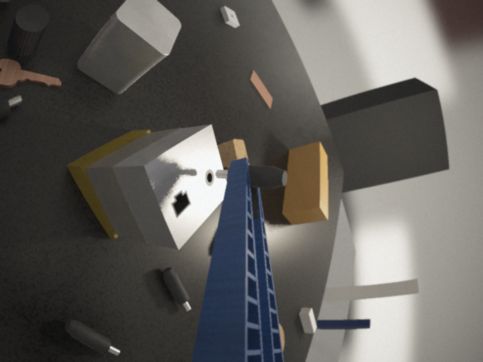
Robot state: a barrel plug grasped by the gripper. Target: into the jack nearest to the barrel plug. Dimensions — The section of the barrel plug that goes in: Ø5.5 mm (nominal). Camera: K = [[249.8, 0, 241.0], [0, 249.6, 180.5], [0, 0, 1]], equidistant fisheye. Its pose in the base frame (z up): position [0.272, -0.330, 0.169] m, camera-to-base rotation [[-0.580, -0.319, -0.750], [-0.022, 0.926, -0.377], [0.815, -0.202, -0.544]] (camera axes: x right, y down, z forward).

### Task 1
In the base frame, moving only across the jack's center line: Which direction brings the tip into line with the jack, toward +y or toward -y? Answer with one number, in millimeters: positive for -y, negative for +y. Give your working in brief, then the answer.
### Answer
Move toward the bottom of the picture ≈ 2.3 mm, along [-0.33, 0.92, -0.22]
Move further from the camera ≈ 2.8 mm, along [-0.93, -0.36, -0.11]
y: 2.3 × 0.92 + 2.8 × -0.36 = 1.1 mm
Answer: -1.1

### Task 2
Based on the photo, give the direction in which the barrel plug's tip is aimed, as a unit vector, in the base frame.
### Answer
[0.18, -0.22, -0.96]

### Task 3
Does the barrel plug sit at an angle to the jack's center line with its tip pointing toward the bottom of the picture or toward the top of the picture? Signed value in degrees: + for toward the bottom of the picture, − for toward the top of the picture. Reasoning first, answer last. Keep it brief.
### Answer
Tip at [216, 173]
30 mm back along its center line: [263, 176]
If it were straight, that would be at [263, 173]
The difference has a component of 3.1 px toward the bottom of the picture
At about 1.86 px/mm, that's 3.1 / 1.86 = 1.7 mm
Its tail end leans asin(1.7 / 30) = 3° that way, so its tip points toward the top of the picture
Answer: -3

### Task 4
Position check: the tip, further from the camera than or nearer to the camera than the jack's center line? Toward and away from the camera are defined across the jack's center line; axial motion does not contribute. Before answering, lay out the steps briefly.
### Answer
Tip at [216, 173], jack at [209, 177]
Gap along the axis ≈ 7.0 mm
Pushed straight in, it lands at [207, 173]
Its miss has a component of 2.6 px nearer to the camera
Scale that way ≈ 0.92 px/mm
Offset = 2.6 / 0.92 = 2.8 mm
Answer: nearer

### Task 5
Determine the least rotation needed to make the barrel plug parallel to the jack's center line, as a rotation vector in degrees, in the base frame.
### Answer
[3, 0, 1]

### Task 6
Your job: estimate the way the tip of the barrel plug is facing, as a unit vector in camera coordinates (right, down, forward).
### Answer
[-0.88, -0.07, 0.47]

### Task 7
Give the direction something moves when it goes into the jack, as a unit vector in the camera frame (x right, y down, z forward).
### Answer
[-0.89, -0.01, 0.45]
